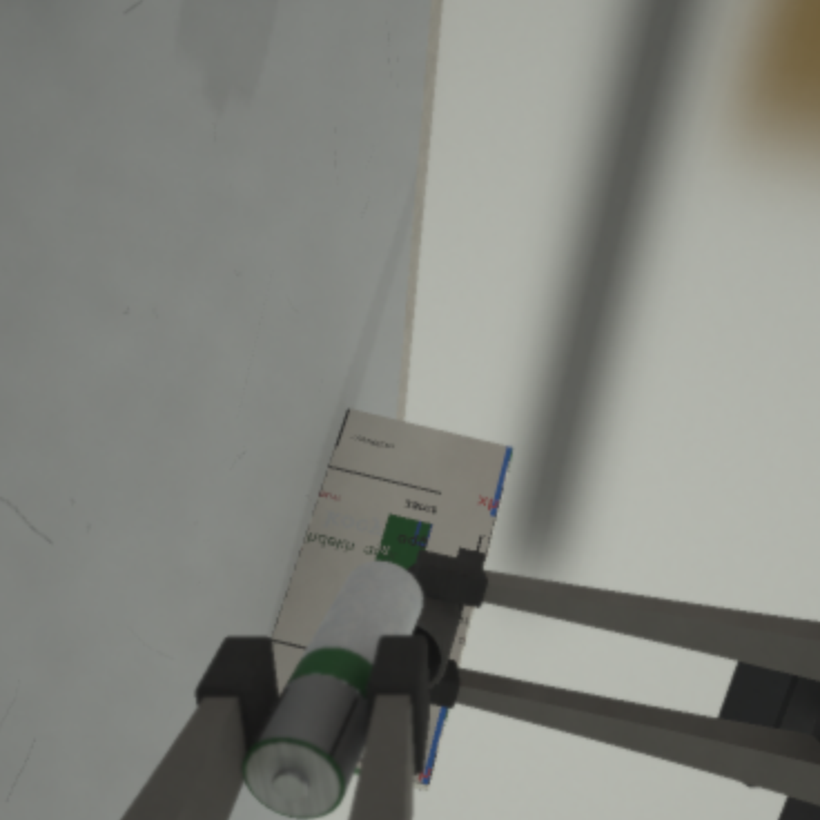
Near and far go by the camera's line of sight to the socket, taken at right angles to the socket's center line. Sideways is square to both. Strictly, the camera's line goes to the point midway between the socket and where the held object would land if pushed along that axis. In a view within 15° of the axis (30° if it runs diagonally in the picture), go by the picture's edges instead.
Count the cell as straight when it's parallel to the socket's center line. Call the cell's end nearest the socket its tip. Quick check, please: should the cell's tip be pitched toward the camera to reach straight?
No
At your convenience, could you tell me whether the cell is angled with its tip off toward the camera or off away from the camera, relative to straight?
Toward
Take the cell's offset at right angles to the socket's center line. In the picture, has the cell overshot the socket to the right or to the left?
It has overshot to the left.
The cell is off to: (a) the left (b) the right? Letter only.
a
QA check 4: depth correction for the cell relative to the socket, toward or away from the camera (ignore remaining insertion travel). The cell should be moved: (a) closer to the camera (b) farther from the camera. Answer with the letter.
b
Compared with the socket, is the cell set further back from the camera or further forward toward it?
Further forward
